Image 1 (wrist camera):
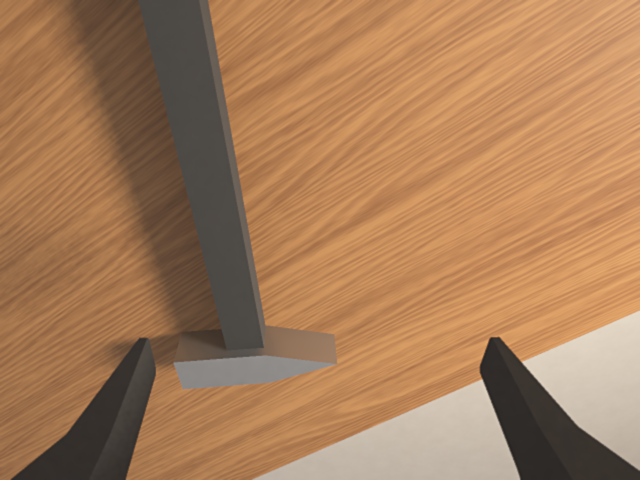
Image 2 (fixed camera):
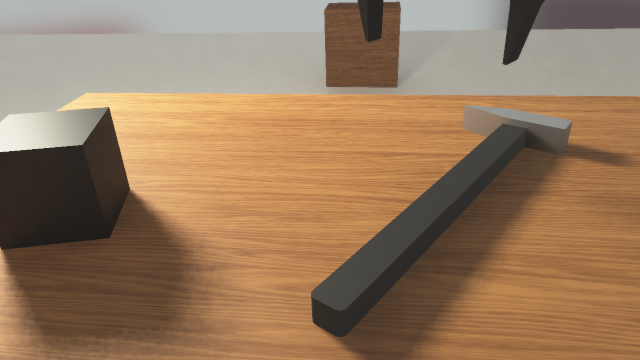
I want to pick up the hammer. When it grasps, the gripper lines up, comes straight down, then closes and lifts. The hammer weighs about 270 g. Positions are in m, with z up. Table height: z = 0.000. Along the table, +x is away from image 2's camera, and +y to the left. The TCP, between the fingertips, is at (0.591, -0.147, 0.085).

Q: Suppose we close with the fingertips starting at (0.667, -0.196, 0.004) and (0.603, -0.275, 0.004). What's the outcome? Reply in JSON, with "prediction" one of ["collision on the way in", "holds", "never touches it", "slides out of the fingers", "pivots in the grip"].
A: {"prediction": "slides out of the fingers"}
